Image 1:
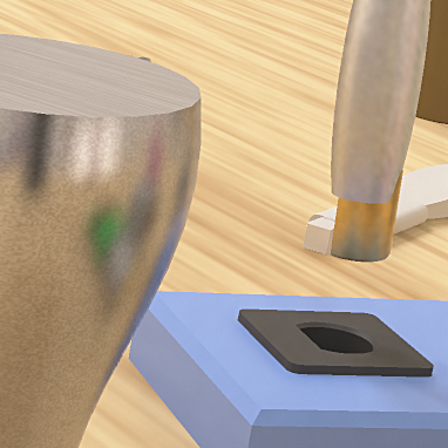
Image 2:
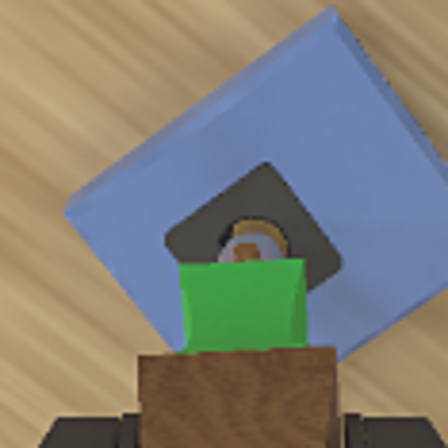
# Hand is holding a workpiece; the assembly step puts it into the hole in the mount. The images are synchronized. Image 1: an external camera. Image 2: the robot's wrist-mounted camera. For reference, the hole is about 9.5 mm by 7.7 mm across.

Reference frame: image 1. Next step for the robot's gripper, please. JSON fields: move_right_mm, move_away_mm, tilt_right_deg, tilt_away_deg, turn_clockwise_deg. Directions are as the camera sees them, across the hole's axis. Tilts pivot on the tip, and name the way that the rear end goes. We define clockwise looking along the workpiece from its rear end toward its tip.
{"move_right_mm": -0.4, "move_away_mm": -3.9, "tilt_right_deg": 2, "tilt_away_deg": 1, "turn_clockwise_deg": -32}
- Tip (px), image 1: (354, 251)
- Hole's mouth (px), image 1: (334, 337)
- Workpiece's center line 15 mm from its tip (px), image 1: (372, 130)
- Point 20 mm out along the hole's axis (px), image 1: (364, 178)
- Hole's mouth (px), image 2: (253, 252)
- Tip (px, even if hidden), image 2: (253, 248)
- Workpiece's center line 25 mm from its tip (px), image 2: (250, 328)
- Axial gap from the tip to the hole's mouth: 10 mm
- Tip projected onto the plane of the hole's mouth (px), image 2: (252, 224)
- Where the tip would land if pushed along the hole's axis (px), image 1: (339, 328)
